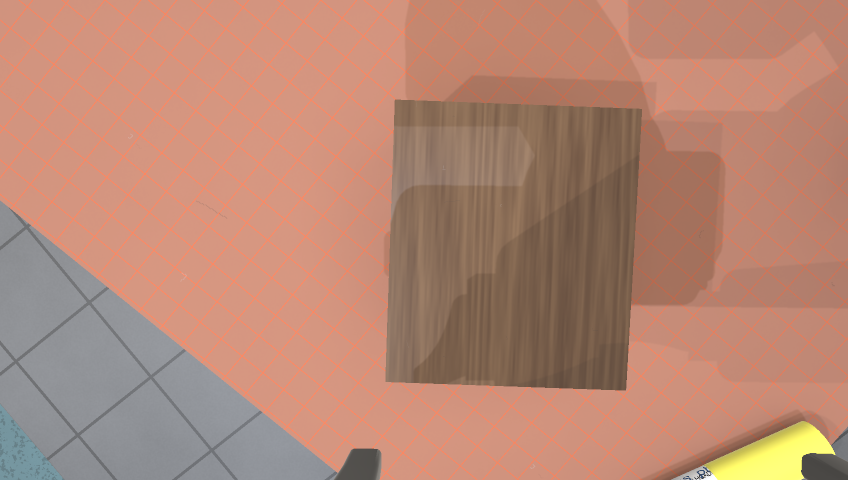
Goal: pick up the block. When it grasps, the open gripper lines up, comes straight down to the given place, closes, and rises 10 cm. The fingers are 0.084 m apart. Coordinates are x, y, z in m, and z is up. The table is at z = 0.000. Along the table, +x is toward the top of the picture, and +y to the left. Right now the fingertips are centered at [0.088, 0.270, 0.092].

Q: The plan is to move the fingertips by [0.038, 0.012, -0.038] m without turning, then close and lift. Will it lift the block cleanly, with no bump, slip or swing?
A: Yes.

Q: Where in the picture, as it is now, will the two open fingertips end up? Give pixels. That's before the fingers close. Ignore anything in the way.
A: [346, 256] and [658, 260]

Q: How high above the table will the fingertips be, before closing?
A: 0.054 m

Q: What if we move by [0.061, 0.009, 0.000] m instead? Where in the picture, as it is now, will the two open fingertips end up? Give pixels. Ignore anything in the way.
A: [331, 153] and [764, 158]

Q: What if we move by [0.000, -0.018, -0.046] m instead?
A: [456, 384] and [747, 387]
